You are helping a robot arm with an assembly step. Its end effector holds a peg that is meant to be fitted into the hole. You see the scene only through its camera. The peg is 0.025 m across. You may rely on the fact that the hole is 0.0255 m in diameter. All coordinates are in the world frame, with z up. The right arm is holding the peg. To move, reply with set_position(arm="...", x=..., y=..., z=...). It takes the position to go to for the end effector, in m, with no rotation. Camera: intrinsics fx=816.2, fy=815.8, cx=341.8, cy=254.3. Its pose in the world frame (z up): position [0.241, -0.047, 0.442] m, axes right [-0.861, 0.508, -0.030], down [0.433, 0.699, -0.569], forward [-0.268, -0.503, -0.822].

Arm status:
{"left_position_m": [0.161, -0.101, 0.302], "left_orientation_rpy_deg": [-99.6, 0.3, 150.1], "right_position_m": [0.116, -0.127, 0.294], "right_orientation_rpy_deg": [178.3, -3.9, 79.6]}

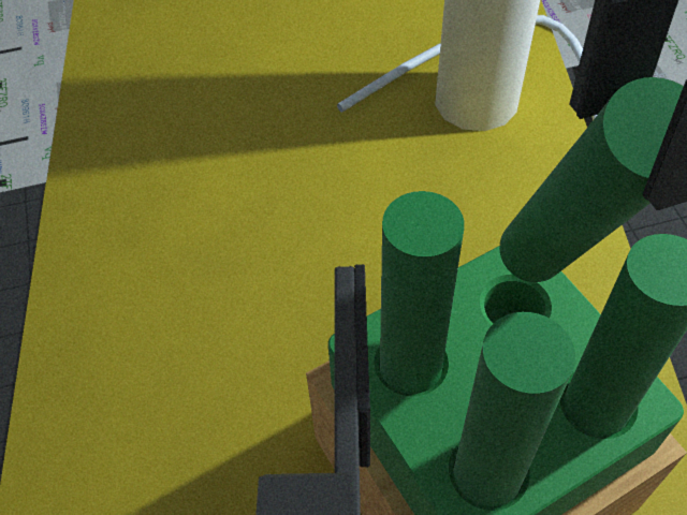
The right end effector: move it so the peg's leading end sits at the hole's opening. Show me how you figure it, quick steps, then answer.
Now at [0.116, -0.127, 0.294]
Move by [-0.002, -0.003, -0.044]
x: 0.116 - 0.002 = 0.114
y: -0.127 - 0.003 = -0.130
z: 0.294 - 0.044 = 0.250
Final answer: set_position(arm="right", x=0.114, y=-0.130, z=0.250)
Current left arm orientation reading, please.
[-99.6, 0.3, 150.1]
